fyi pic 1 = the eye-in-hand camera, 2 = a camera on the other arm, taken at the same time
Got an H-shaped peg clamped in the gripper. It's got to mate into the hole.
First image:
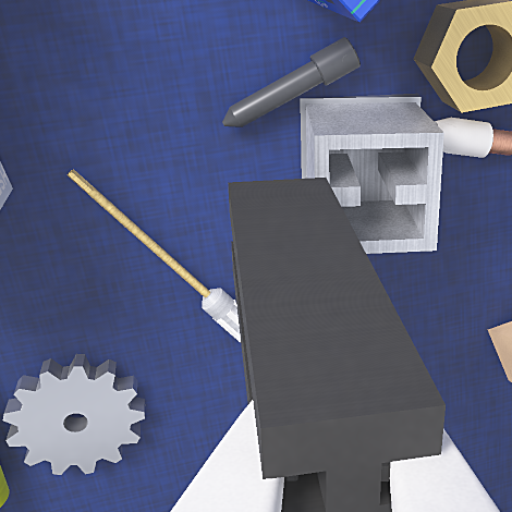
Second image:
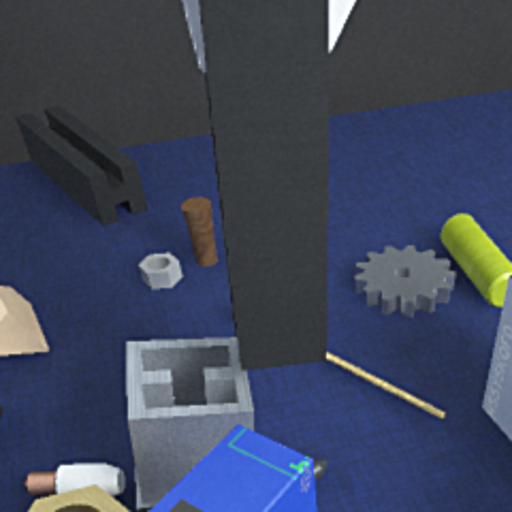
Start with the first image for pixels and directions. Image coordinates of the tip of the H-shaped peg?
(278, 224)

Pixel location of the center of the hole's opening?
(378, 195)

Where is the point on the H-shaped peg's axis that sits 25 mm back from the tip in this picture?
(288, 258)

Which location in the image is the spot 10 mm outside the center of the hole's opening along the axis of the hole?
(382, 206)

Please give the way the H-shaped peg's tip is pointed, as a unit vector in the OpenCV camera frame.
[-0.21, -0.39, 0.90]

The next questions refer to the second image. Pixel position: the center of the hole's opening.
(188, 375)

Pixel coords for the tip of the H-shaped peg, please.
(278, 340)

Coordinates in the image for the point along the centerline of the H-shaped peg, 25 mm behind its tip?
(275, 282)

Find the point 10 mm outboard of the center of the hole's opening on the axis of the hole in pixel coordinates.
(186, 354)

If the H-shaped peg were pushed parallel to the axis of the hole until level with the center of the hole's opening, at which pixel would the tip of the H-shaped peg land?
(277, 362)

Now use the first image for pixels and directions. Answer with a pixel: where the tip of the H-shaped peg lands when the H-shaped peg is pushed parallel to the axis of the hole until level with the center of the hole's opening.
(278, 212)

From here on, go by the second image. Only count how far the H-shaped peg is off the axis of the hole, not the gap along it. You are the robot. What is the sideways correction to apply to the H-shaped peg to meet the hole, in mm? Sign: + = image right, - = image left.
-33.8 mm

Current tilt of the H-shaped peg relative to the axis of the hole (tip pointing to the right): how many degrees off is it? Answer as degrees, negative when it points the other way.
5

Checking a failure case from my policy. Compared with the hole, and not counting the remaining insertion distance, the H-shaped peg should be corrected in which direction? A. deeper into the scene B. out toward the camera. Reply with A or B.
B

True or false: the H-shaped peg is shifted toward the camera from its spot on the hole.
False
